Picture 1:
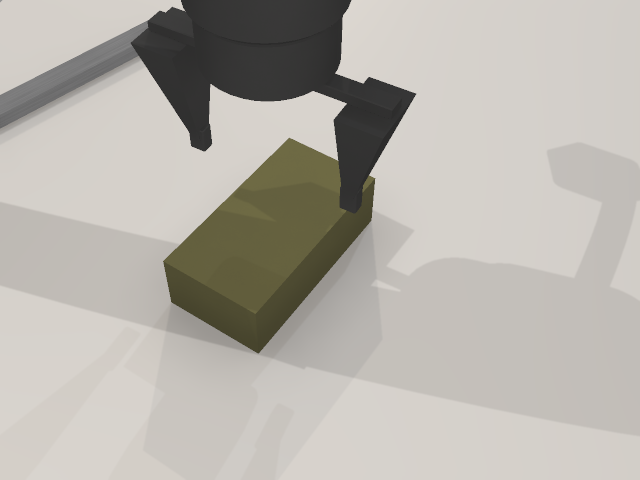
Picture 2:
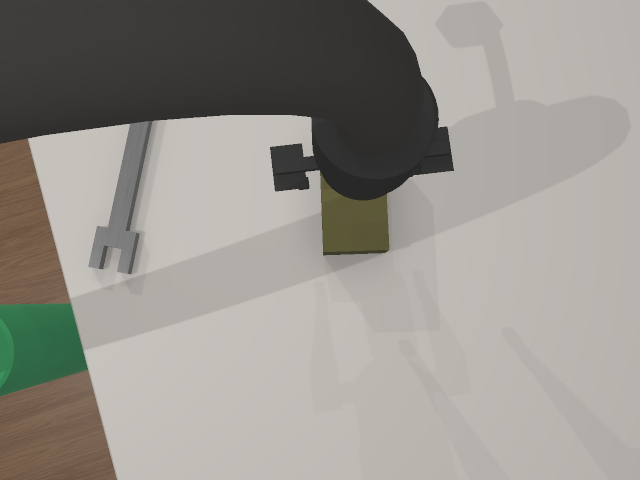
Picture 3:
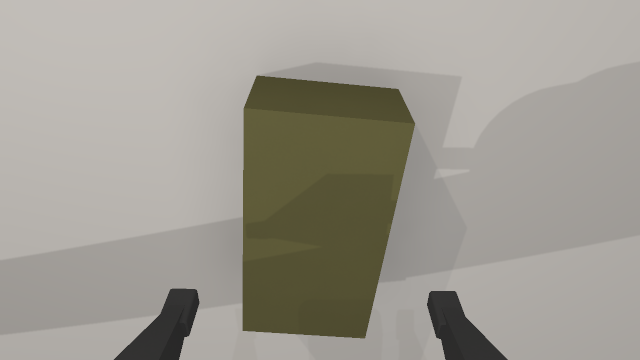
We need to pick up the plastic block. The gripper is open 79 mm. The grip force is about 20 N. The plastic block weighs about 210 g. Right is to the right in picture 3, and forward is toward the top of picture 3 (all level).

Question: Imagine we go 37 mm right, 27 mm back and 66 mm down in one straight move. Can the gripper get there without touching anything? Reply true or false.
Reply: false
